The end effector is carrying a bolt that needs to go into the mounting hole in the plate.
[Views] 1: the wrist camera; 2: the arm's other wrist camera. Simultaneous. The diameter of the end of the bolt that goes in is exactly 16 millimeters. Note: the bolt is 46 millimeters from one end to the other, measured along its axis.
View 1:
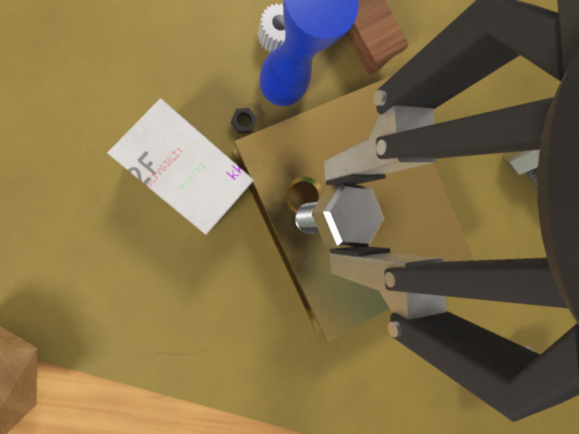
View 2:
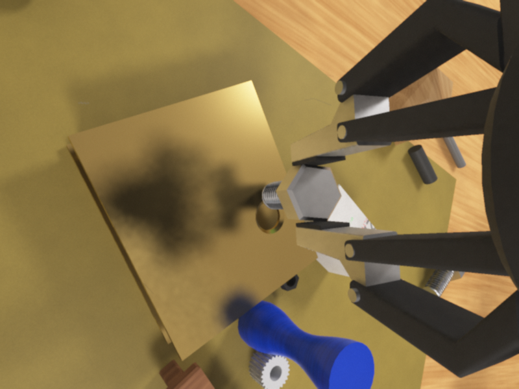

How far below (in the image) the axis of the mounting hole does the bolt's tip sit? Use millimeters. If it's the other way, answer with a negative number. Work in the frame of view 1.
11.9
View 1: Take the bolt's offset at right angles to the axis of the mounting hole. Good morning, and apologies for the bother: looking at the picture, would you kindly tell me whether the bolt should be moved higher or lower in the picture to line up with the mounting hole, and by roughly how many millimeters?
Higher, by 11.9 mm
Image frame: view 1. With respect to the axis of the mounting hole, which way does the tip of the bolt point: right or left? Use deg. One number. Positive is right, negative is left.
-10
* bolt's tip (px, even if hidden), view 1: (308, 218)
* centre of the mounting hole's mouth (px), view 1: (304, 196)
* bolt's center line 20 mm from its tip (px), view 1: (326, 217)
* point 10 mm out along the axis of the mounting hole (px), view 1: (309, 194)
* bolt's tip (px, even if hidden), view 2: (273, 195)
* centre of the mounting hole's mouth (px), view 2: (270, 216)
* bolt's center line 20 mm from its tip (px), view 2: (290, 194)
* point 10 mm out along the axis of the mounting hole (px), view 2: (280, 216)
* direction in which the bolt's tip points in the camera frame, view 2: [-0.38, 0.03, 0.93]
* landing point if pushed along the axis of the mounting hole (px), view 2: (269, 195)
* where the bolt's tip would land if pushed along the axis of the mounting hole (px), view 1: (306, 218)
